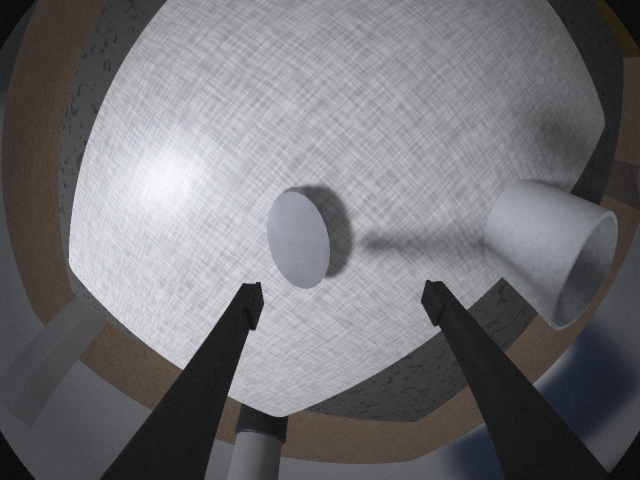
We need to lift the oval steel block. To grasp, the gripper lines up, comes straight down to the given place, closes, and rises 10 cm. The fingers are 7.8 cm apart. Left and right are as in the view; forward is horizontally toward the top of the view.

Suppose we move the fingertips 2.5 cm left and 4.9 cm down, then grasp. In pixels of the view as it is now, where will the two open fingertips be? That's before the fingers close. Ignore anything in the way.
[244, 247] and [360, 247]

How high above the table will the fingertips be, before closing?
0.8 cm

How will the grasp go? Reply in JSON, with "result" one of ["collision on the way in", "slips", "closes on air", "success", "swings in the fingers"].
{"result": "success"}
